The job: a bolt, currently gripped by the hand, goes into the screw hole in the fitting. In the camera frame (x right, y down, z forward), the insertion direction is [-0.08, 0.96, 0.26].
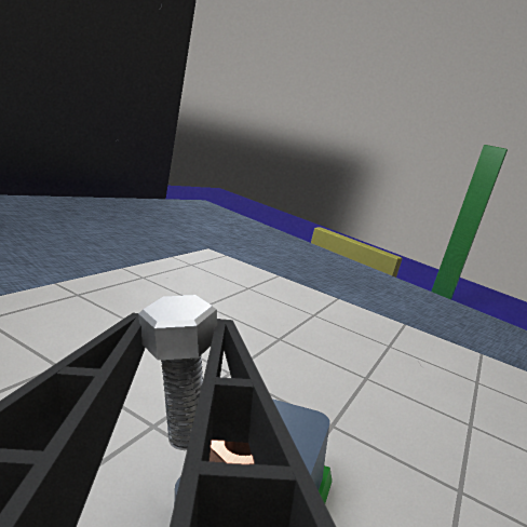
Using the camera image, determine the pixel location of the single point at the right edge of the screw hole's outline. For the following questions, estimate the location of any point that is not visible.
(263, 443)
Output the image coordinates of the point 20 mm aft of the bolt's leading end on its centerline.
(182, 372)
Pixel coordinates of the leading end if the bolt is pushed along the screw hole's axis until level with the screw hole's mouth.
(187, 453)
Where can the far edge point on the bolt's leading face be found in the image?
(189, 425)
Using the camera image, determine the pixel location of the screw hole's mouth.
(243, 442)
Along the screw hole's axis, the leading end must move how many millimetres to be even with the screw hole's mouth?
4.7 mm
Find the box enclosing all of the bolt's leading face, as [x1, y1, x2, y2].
[169, 425, 206, 451]
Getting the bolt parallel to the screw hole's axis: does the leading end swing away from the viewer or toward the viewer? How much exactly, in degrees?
5 degrees toward
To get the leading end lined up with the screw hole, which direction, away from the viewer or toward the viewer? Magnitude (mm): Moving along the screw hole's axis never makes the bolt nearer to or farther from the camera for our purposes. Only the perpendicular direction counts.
5.0 mm away
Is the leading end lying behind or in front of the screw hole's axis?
in front
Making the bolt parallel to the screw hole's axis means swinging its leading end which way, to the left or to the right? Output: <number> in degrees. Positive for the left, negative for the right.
5
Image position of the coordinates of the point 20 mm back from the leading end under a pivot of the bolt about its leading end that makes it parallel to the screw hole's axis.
(190, 368)
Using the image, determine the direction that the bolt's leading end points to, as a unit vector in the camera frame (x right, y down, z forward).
[0.01, 0.94, 0.34]
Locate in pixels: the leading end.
(187, 438)
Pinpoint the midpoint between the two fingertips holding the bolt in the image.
(182, 329)
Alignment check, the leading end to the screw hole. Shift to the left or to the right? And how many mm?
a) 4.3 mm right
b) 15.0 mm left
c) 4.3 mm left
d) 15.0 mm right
d
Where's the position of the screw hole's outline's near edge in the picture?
(243, 455)
